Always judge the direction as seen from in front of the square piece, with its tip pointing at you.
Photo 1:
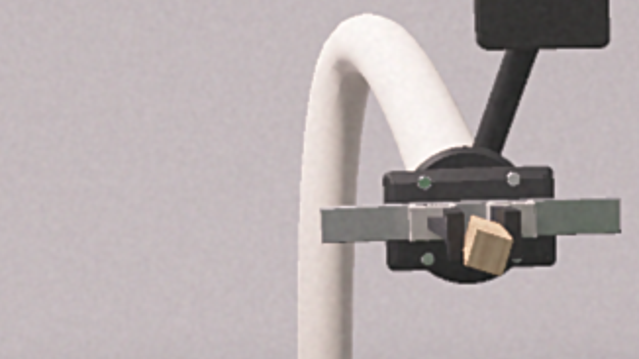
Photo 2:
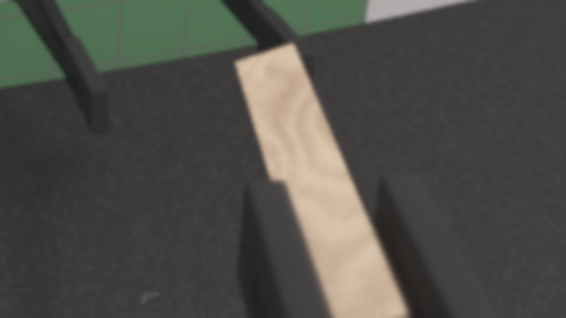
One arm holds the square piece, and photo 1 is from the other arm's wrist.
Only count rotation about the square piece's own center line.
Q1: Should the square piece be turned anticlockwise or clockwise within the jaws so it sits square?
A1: Anticlockwise
